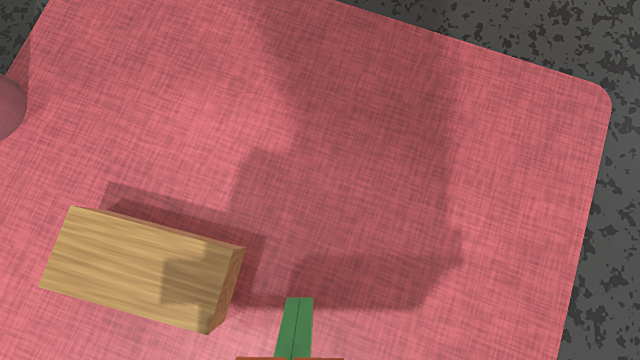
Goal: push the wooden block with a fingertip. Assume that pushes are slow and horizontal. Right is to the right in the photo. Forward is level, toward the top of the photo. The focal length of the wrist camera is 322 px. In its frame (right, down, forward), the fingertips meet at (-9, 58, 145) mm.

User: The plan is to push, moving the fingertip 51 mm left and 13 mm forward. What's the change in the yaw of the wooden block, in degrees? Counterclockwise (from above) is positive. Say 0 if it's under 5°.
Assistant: 0

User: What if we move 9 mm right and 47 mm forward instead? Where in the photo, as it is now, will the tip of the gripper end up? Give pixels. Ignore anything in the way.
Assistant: (319, 204)

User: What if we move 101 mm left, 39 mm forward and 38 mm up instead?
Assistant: (11, 215)

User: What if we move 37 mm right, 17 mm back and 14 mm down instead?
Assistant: (378, 340)
